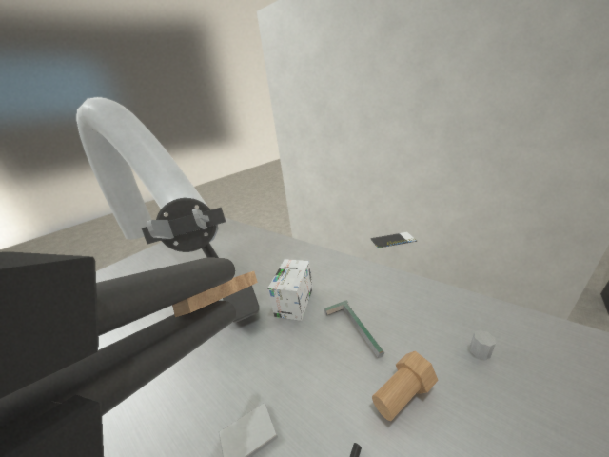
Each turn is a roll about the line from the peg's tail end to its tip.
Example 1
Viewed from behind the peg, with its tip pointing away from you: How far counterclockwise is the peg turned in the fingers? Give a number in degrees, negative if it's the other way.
19

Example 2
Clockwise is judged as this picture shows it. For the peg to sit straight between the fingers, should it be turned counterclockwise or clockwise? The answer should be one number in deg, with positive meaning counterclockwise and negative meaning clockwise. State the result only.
-19
